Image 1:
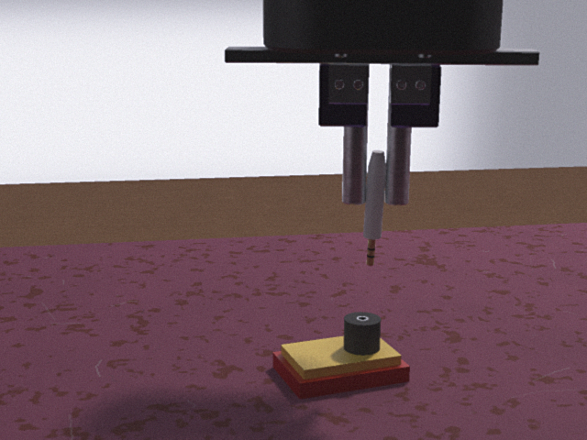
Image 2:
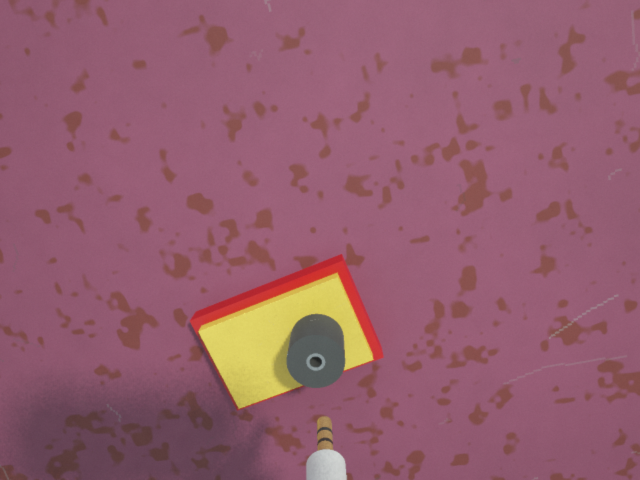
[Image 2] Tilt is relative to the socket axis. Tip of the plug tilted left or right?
Left

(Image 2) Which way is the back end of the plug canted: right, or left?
It's canted right.

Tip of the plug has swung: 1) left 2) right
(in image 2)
1

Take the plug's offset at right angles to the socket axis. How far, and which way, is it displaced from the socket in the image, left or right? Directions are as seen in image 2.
2.8 mm right

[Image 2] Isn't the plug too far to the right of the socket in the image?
Yes

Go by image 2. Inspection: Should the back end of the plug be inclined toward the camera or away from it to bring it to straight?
The back end should be inclined 3° toward the camera.

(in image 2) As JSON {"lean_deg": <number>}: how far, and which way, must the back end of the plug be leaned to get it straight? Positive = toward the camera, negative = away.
{"lean_deg": 3}

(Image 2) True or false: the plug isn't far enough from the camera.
False
